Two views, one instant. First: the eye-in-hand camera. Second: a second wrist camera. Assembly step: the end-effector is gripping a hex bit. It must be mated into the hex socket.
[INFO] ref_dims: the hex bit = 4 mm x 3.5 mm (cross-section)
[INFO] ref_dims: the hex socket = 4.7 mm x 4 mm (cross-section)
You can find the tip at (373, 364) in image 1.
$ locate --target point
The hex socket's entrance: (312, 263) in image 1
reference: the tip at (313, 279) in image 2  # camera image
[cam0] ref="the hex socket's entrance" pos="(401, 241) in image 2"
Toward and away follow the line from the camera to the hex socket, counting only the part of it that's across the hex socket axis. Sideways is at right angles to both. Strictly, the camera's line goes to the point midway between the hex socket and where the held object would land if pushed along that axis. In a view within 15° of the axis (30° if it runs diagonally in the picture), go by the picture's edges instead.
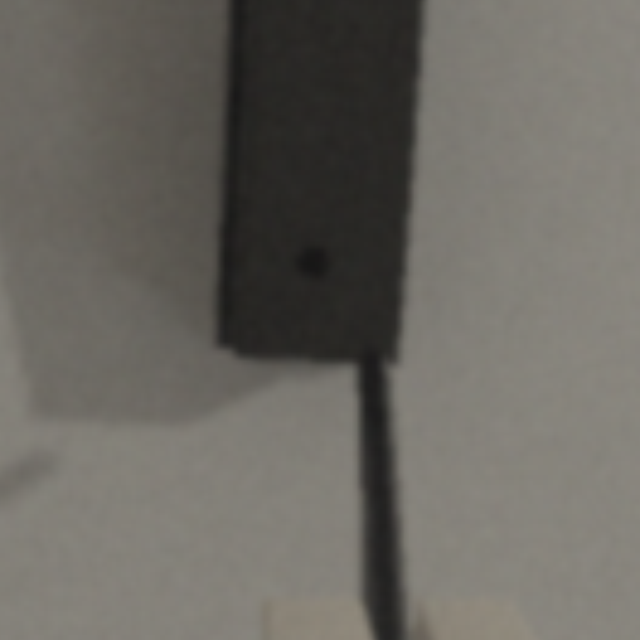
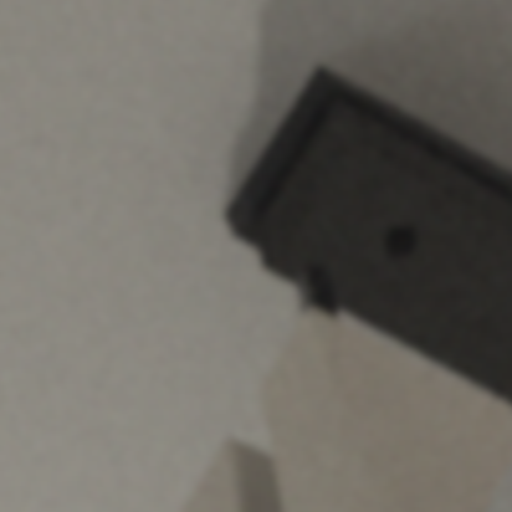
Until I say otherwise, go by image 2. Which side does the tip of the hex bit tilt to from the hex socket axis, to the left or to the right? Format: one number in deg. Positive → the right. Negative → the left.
1

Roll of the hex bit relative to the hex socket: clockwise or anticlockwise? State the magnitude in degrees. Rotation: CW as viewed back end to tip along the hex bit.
Hard to tell from this view: probably between 25 degrees clockwise and 10 degrees anticlockwise. A closer look or another angle would help.

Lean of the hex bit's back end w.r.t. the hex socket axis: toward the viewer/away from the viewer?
Toward

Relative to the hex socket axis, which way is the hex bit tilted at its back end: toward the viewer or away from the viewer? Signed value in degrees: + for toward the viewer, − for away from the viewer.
11
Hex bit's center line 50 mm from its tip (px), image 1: (384, 590)
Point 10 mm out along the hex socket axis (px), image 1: (321, 279)
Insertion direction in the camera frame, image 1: [0.00, -0.36, 0.93]
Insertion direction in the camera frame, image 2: [-0.02, -0.38, 0.92]
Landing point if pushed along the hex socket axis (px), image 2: (303, 249)
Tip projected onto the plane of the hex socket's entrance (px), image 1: (363, 344)

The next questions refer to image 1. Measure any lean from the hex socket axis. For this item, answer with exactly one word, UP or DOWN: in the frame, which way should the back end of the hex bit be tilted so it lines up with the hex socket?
UP

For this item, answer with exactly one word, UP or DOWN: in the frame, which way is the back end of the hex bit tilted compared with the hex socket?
DOWN
